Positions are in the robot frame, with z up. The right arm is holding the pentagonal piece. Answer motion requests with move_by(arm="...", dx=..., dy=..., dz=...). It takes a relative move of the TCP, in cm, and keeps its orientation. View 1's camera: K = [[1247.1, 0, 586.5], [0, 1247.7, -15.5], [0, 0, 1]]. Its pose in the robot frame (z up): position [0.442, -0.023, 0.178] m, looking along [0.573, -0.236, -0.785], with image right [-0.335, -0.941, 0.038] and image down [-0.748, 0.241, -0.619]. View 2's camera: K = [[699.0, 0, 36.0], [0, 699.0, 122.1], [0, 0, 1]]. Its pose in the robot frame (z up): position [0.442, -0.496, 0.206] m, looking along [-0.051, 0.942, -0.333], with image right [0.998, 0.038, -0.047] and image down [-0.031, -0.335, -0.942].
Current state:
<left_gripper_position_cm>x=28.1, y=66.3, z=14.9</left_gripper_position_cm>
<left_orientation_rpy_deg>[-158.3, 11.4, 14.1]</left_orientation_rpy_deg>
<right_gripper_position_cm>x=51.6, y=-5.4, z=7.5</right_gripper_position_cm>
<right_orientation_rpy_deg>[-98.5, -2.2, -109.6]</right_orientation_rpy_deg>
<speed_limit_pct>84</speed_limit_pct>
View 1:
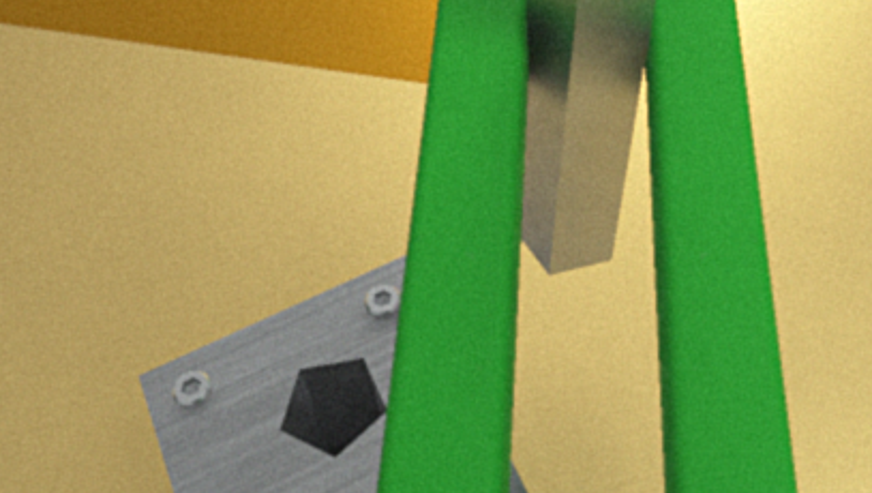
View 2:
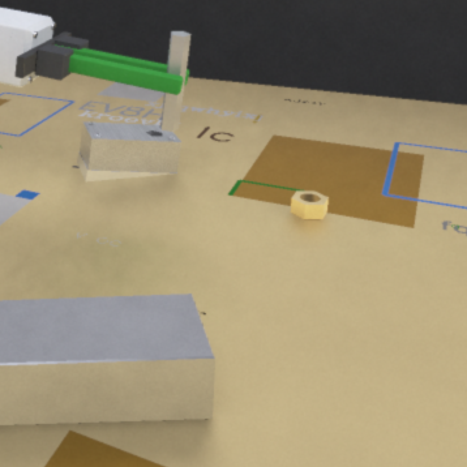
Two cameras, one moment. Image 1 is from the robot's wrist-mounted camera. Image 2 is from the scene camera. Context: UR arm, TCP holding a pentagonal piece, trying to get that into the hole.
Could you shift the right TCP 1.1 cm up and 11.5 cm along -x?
move_by(arm="right", dx=-11.5, dy=0.0, dz=1.1)

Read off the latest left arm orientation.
[-158.3, 11.4, 14.1]
